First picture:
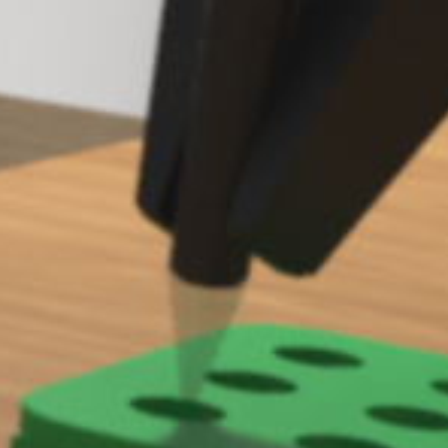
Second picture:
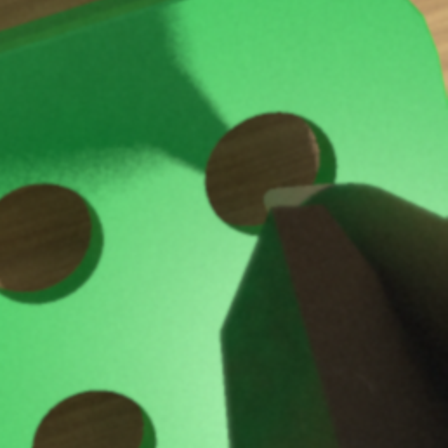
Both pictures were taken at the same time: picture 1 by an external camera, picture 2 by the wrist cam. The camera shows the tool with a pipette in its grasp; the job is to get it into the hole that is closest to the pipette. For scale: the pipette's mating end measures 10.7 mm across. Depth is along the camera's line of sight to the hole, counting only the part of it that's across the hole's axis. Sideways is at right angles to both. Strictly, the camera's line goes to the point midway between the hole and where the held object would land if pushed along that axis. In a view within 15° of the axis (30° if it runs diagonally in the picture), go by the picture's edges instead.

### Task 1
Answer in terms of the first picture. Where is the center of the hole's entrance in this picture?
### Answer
(177, 408)

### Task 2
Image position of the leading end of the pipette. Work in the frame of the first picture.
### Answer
(189, 398)

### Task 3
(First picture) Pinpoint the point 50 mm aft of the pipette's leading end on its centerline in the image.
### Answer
(241, 51)

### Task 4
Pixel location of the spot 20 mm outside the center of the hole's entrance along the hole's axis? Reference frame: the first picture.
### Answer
(194, 268)

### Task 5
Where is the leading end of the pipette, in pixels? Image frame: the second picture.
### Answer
(274, 199)

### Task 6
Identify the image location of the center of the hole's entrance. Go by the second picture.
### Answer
(270, 174)

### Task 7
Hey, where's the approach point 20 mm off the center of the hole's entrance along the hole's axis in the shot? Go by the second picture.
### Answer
(372, 233)

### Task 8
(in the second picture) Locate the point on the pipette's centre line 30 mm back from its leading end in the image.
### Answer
(408, 275)

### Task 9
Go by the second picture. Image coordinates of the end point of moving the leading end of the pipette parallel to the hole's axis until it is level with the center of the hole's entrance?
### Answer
(268, 195)

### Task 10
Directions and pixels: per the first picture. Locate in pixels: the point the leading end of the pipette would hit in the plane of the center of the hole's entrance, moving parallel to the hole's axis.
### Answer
(188, 407)

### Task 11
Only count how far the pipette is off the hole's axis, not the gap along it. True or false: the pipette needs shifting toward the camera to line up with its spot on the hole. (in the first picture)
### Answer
True

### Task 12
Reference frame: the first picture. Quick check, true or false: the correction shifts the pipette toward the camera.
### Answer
True

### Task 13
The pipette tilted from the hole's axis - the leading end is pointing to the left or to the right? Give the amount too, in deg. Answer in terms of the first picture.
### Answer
Left, 1.5°

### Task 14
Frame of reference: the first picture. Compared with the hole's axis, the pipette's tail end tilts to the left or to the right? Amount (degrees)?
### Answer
Right, 1.5°

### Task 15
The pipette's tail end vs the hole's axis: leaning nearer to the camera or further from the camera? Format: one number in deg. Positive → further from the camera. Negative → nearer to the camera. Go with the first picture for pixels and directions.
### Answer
-6.7
